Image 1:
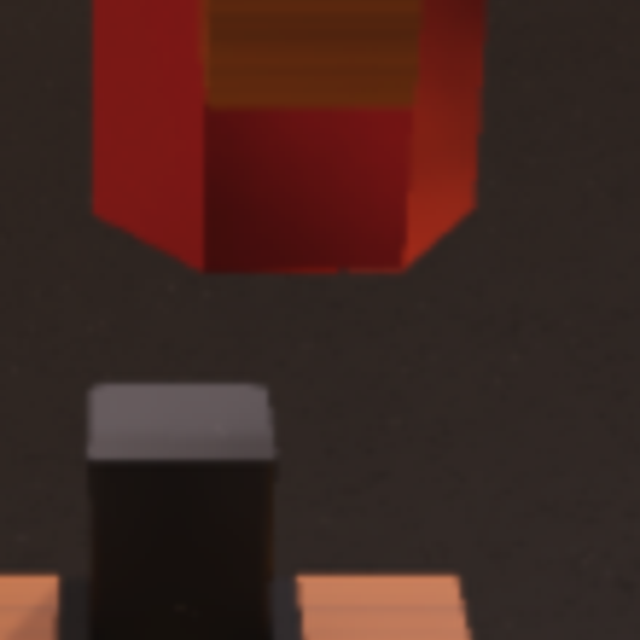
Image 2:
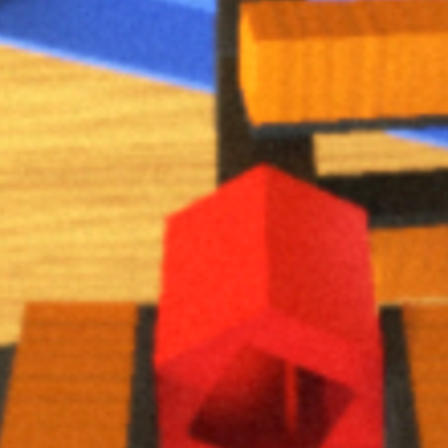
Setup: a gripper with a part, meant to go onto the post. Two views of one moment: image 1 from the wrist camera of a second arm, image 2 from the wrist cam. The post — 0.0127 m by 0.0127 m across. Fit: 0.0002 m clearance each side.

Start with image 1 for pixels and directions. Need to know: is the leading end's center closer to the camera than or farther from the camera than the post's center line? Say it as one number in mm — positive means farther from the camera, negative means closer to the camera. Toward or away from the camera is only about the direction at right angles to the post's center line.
1
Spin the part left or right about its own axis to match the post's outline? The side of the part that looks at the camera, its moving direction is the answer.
Right
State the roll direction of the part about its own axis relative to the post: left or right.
Left
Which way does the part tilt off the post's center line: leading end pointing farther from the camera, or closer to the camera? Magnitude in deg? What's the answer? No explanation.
0°
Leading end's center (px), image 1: (284, 214)
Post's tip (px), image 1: (180, 421)
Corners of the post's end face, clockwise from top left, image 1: (90, 385), (266, 385), (276, 461), (88, 461)
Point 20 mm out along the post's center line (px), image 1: (183, 148)
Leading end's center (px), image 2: (266, 260)
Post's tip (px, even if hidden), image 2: (266, 237)
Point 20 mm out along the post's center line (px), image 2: (268, 334)
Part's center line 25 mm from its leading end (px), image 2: (270, 399)
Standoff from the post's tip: 15 mm
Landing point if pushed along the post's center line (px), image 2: (264, 189)
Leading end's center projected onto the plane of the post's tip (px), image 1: (278, 420)
